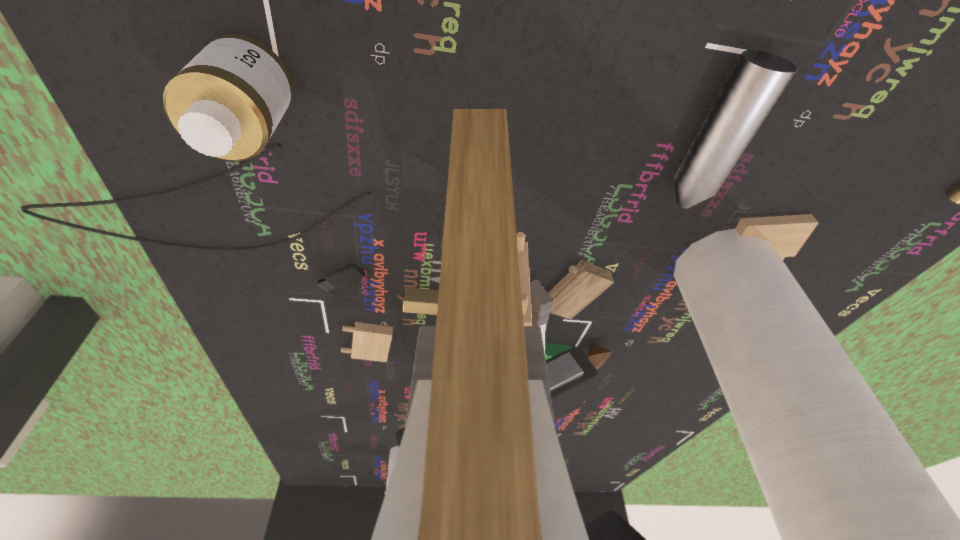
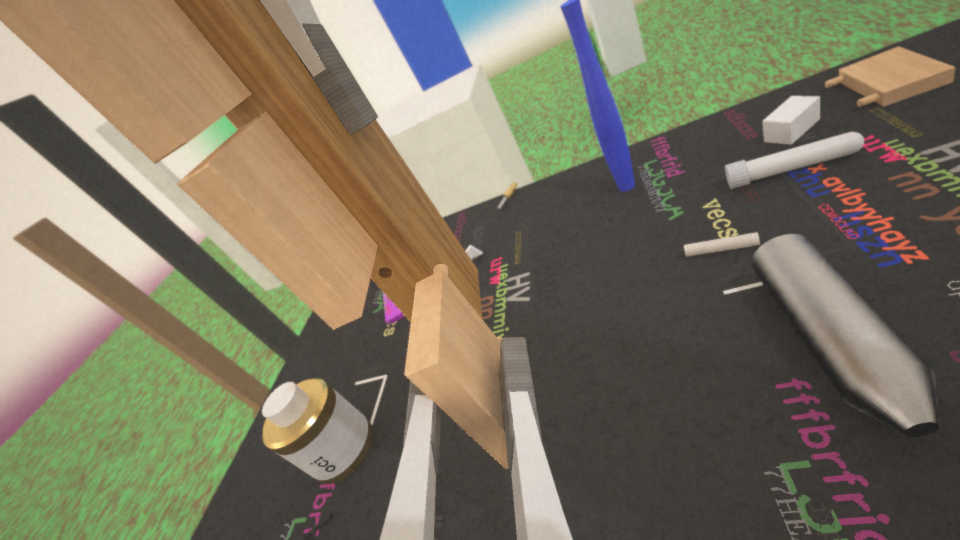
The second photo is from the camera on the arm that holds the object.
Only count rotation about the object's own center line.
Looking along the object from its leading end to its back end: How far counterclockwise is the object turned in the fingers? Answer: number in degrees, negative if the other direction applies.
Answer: -30

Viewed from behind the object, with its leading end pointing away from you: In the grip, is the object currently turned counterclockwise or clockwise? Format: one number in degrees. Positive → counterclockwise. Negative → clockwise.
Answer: 30

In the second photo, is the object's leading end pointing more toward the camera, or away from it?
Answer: away

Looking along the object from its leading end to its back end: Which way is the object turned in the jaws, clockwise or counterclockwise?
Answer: clockwise

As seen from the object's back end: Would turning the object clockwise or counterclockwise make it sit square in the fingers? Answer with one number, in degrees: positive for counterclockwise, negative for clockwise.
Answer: -30
